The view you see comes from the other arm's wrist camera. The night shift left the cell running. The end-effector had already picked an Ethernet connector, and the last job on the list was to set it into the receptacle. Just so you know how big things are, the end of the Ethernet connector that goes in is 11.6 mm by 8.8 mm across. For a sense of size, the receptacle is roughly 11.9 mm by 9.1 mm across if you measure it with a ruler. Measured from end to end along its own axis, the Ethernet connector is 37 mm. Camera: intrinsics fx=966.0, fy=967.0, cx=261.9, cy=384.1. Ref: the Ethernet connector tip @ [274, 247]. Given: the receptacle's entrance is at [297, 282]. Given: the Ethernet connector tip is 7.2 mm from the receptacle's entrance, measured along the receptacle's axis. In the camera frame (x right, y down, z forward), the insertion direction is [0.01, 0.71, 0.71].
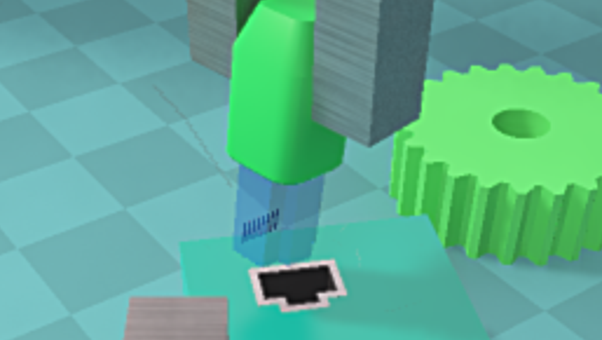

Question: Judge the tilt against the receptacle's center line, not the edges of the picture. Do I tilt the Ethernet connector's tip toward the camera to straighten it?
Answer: No.
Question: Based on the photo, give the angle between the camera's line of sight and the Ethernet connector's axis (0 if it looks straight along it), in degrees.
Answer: 59°
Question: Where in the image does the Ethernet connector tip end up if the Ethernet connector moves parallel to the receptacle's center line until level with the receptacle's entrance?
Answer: [274, 284]
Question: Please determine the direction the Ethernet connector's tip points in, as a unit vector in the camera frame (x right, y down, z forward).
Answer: [-0.09, 0.77, 0.64]
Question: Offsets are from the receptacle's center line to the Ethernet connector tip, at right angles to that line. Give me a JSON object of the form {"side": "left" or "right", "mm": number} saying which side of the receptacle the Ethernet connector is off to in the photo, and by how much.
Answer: {"side": "left", "mm": 3.7}
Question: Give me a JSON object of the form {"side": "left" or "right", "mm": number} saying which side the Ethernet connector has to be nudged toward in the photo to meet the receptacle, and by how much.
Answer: {"side": "right", "mm": 3.7}
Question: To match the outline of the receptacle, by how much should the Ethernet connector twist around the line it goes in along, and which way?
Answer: Clockwise, 34°.
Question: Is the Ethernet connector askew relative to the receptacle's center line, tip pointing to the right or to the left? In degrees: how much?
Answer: Left, 5°
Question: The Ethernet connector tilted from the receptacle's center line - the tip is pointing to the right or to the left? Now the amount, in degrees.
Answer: Left, 5°
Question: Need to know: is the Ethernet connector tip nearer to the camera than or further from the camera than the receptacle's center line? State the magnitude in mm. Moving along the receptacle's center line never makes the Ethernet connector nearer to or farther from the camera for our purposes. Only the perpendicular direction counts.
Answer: Nearer, 0.7 mm
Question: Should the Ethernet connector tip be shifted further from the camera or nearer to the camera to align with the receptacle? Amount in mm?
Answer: Further, 0.7 mm
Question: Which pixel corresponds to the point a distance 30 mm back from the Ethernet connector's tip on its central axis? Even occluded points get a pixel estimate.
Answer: [295, 56]
